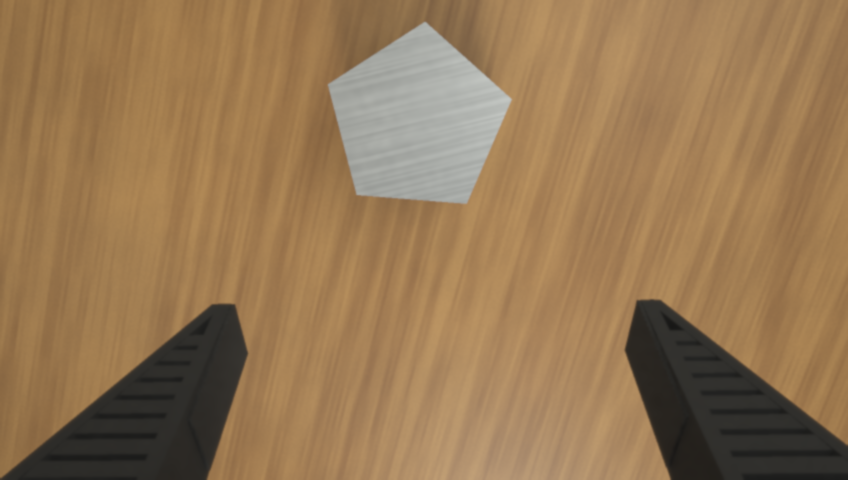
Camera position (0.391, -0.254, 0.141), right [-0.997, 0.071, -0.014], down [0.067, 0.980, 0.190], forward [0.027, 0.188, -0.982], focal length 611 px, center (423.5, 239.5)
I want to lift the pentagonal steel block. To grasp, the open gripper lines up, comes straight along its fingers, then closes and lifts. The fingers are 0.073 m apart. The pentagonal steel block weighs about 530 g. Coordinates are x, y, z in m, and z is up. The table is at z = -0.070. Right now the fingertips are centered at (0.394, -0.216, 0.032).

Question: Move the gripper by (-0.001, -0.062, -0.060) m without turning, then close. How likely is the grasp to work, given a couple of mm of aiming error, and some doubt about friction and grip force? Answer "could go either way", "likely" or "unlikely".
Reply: unlikely
